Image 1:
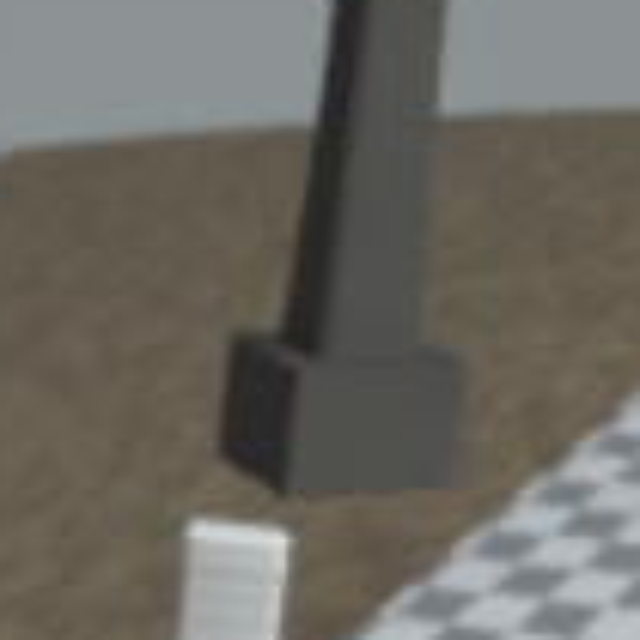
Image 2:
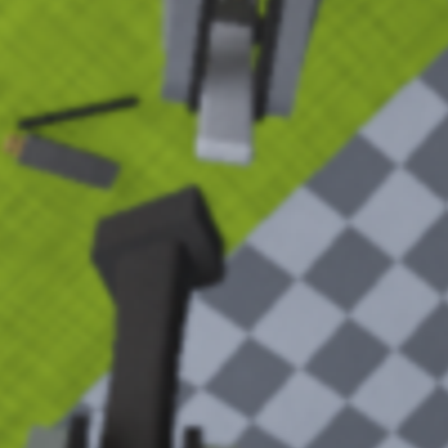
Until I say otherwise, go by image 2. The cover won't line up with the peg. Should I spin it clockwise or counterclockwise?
Spin it 31° clockwise.
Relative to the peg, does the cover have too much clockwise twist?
No.
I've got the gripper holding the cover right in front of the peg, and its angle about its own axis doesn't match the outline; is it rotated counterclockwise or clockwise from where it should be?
It's rotated 31° counterclockwise from where it should be.
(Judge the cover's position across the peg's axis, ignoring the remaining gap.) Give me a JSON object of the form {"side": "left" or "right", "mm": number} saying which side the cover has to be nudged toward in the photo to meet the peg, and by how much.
{"side": "right", "mm": 8}
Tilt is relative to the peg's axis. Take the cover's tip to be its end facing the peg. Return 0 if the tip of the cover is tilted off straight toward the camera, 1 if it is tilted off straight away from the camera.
0
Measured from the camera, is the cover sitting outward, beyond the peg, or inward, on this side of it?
Outward
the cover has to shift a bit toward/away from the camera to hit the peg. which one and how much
toward, 13 mm
